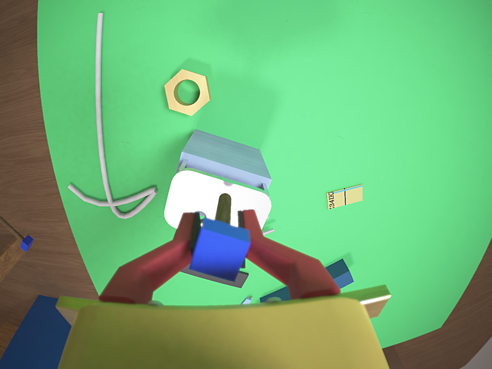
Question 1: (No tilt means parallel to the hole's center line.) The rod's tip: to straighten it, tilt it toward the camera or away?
Toward, by 8°.

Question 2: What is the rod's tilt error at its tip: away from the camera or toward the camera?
The tip is off by 8° away from the camera.

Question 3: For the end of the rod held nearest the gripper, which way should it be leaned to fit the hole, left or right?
right

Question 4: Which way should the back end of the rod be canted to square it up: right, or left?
It should be canted right.

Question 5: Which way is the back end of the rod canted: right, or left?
It's canted left.

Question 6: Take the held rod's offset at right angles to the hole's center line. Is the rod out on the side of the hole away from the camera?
No

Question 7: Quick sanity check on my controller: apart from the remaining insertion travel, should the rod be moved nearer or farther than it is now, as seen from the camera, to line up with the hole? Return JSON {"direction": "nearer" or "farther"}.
{"direction": "farther"}

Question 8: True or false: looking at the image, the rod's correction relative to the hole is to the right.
False
